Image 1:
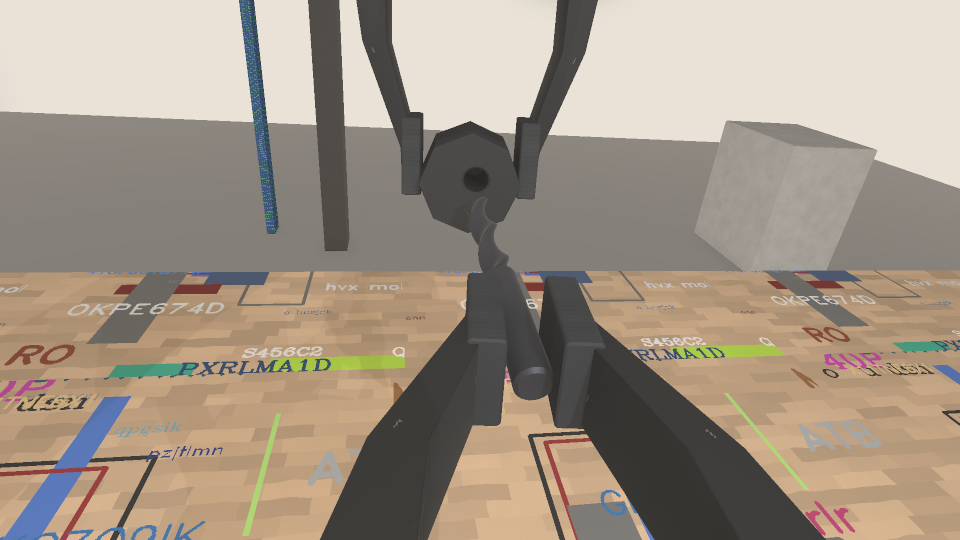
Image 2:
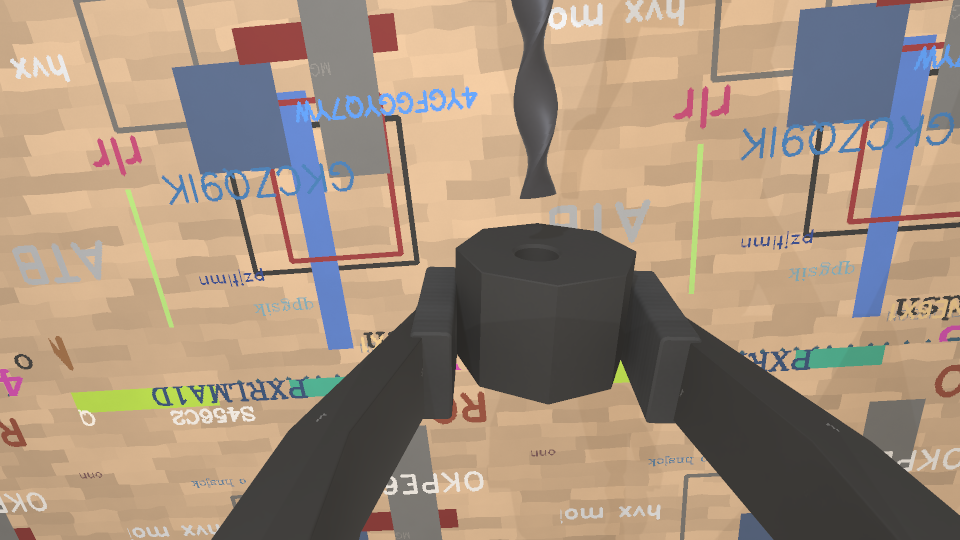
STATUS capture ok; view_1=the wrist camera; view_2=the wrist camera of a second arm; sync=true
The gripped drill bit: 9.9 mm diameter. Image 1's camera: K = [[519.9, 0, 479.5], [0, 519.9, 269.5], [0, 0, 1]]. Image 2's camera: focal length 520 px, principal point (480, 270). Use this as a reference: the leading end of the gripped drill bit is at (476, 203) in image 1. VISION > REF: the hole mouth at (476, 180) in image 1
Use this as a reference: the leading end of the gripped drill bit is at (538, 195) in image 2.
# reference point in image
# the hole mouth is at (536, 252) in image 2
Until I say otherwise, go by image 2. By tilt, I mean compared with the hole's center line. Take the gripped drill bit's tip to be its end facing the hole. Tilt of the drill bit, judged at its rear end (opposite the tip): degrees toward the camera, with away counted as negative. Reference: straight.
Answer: -3°
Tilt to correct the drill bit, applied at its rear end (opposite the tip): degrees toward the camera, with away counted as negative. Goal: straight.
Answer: 3°
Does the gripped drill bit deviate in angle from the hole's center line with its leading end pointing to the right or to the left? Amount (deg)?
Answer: Right, 5°
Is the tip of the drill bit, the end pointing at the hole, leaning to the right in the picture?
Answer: Yes
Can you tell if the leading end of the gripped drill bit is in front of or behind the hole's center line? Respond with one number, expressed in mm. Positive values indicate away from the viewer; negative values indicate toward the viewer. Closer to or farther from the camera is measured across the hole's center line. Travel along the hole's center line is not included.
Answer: 6
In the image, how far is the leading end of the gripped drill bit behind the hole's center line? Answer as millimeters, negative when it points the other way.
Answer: 6
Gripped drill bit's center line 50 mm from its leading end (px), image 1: (495, 263)
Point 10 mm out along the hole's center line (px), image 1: (477, 187)
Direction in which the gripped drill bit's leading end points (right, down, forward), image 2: [0.07, 0.95, 0.32]
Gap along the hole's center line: 12 mm
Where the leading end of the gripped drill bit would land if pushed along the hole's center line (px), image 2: (535, 243)
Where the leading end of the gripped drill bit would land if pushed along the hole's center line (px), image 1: (474, 194)
